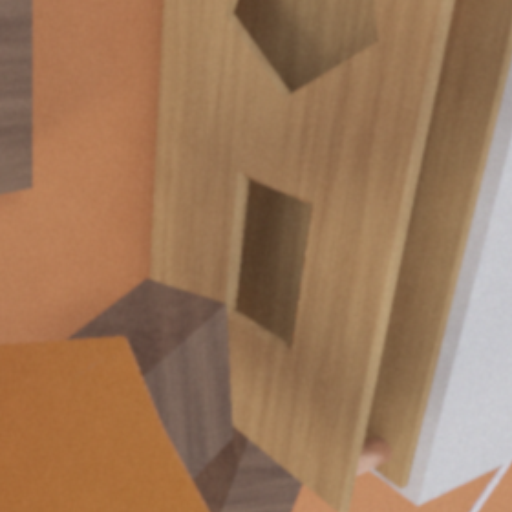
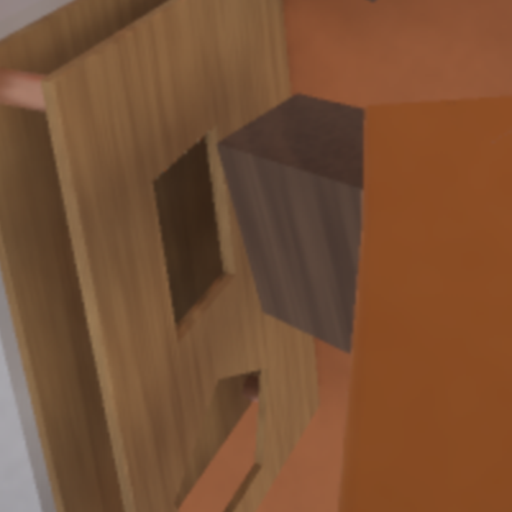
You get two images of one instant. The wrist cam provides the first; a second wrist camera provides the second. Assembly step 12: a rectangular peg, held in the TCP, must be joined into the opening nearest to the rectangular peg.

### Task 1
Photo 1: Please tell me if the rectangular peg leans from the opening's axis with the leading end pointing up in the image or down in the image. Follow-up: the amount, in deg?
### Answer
Up, 17 degrees
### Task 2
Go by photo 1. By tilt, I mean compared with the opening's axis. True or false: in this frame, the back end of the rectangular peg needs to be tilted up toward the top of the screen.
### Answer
True
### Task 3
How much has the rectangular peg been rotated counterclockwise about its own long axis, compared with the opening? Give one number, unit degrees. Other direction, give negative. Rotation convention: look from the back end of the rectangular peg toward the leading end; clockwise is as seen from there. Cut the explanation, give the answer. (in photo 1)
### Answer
3
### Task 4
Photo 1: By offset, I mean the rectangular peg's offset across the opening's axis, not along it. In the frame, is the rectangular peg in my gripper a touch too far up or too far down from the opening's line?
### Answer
down
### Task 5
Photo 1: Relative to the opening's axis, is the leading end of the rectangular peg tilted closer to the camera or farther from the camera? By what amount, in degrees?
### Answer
Farther, 10 degrees
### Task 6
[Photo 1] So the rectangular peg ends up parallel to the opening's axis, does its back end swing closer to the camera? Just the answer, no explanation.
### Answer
No
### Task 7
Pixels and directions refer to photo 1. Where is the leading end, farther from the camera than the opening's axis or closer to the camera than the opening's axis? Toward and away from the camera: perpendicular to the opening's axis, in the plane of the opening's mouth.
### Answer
Farther
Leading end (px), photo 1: (190, 357)
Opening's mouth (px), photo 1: (264, 263)
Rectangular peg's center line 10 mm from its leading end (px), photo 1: (157, 387)
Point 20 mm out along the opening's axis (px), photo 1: (177, 289)
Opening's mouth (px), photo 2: (197, 232)
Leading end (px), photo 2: (280, 201)
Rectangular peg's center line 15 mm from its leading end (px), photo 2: (350, 226)
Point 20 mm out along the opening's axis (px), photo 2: (303, 256)
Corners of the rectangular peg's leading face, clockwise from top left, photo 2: (215, 143), (297, 93), (335, 252), (262, 312)
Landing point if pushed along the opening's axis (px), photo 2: (175, 179)
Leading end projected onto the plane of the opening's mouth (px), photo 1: (271, 330)
